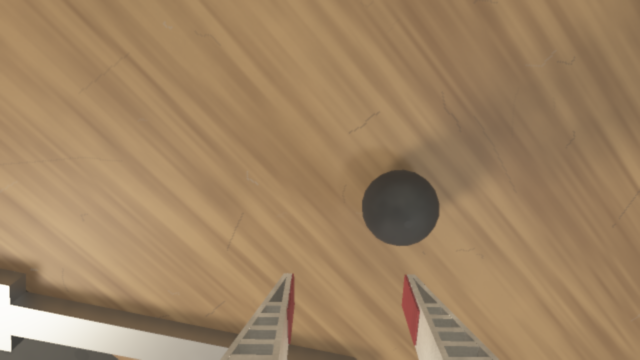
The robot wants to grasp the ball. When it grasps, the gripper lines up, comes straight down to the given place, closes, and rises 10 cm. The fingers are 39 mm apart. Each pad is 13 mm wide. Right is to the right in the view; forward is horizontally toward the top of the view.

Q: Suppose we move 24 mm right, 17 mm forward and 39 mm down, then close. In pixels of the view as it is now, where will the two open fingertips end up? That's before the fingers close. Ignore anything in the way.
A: [354, 202] and [442, 203]

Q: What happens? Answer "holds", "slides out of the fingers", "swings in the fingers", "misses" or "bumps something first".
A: holds
